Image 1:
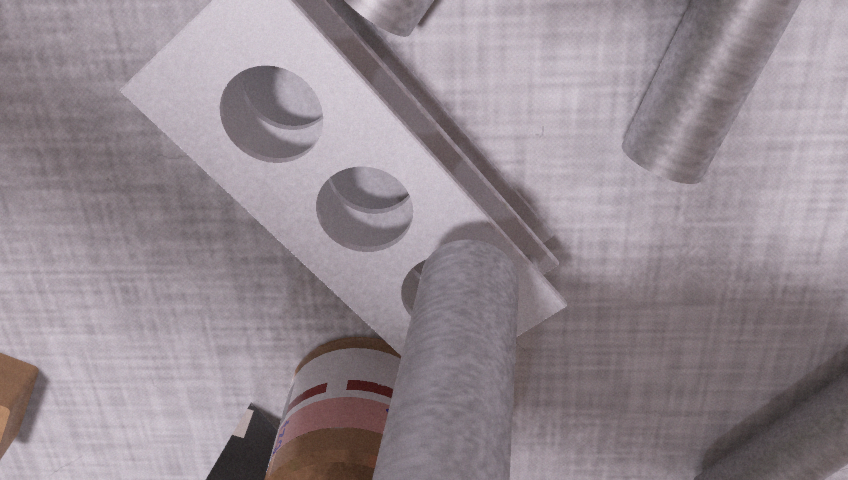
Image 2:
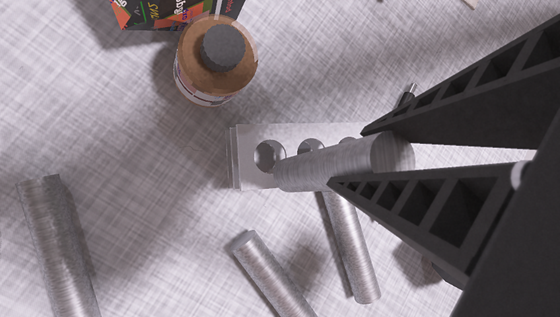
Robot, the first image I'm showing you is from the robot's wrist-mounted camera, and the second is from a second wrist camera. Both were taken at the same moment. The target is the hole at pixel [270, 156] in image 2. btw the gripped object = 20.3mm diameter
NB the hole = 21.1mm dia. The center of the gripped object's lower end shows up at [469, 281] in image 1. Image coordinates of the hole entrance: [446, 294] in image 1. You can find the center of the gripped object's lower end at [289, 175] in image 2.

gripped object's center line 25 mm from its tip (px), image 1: [458, 359]
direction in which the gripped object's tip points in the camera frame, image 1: [0.13, -0.52, 0.85]
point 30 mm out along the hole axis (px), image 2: [289, 154]
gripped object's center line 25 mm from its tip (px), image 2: [309, 171]
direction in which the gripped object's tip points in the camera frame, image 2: [-0.39, 0.11, 0.91]
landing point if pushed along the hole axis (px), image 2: [281, 174]
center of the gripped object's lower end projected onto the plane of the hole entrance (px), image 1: [469, 249]

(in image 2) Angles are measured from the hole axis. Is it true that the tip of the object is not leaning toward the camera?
No

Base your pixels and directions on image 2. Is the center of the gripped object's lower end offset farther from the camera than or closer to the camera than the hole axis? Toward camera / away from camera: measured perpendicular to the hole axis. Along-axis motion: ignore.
farther

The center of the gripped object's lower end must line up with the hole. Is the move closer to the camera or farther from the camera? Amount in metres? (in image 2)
0.0066 m closer

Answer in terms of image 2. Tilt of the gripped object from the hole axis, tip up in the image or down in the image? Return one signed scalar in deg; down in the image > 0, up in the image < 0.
4.2

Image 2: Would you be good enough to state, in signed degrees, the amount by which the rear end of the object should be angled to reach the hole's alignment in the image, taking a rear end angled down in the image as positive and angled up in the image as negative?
+4.2°
